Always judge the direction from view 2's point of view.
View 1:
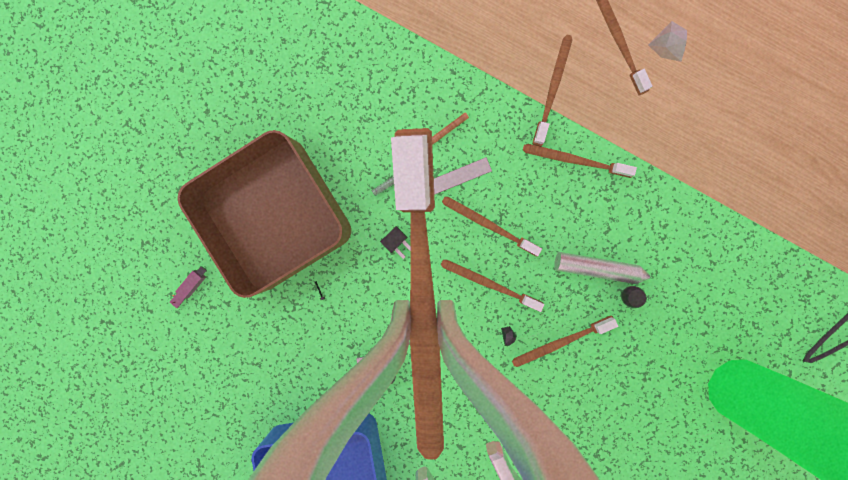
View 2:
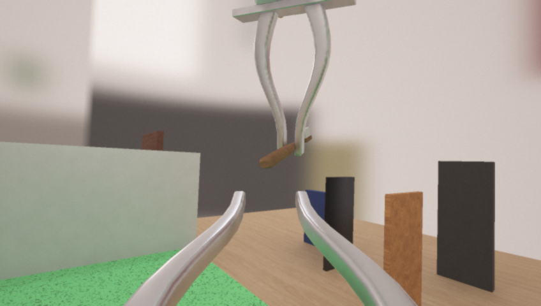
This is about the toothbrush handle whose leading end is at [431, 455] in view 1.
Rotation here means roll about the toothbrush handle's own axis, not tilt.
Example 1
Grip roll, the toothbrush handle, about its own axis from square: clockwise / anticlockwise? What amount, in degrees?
anticlockwise, 8.8°

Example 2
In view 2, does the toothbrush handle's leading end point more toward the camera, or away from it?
toward

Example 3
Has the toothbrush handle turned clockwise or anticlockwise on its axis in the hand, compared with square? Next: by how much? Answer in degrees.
anticlockwise, 8.8°
